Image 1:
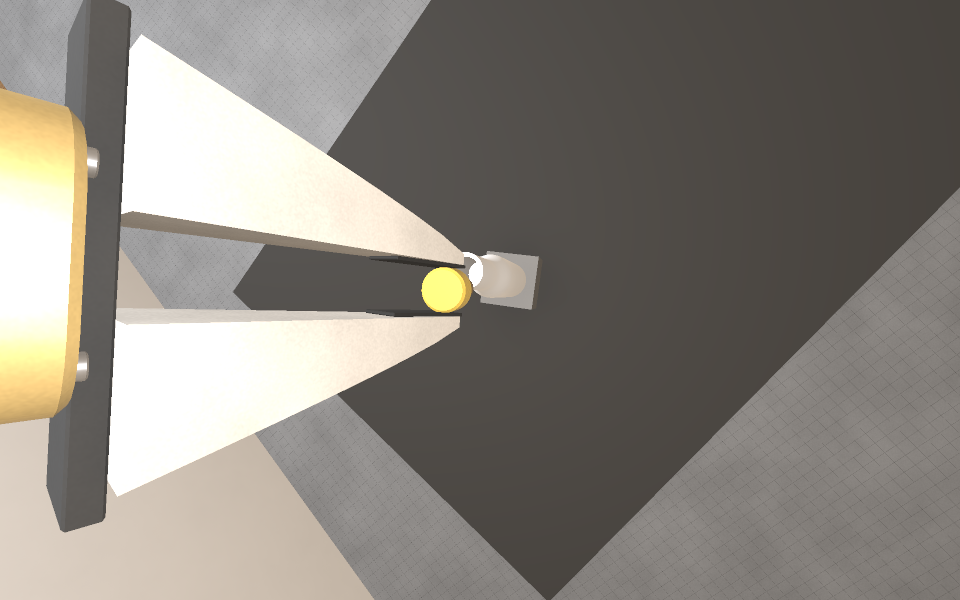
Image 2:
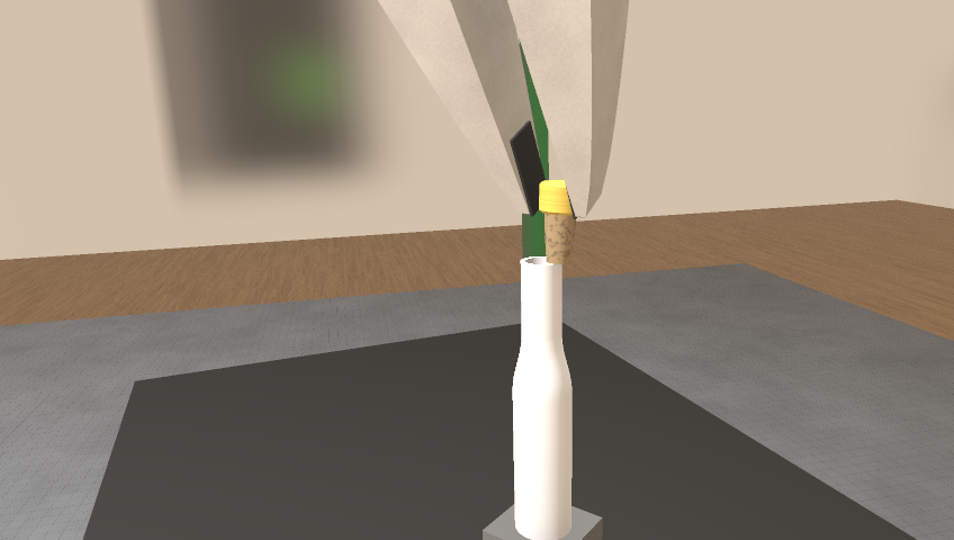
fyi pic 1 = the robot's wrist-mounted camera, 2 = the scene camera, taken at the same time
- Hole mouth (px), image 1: (465,270)
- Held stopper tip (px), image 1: (463,288)
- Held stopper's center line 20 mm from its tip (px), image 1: (451,289)
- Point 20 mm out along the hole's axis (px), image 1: (451,268)
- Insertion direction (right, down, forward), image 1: [0.23, -0.01, 0.97]
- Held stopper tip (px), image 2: (558,261)
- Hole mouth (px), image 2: (541,260)
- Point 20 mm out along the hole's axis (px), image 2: (540,211)
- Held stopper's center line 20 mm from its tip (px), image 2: (560,212)
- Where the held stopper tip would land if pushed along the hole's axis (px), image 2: (558,262)
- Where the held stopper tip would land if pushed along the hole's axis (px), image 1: (463,288)
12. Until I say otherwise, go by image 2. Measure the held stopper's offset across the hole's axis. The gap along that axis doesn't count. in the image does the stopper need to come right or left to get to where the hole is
left
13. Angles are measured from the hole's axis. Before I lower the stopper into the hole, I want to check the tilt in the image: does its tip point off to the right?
No
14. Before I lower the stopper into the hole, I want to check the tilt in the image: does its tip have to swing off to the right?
Yes
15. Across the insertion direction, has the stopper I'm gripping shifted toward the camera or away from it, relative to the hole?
It has shifted toward the camera.
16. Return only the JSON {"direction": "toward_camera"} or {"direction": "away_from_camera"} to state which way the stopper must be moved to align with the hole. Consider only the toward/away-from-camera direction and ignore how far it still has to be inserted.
{"direction": "away_from_camera"}
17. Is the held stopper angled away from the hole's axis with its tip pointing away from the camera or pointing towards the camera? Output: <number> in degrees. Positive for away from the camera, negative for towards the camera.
0
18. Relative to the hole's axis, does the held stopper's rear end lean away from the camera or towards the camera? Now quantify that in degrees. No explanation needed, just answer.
0 degrees
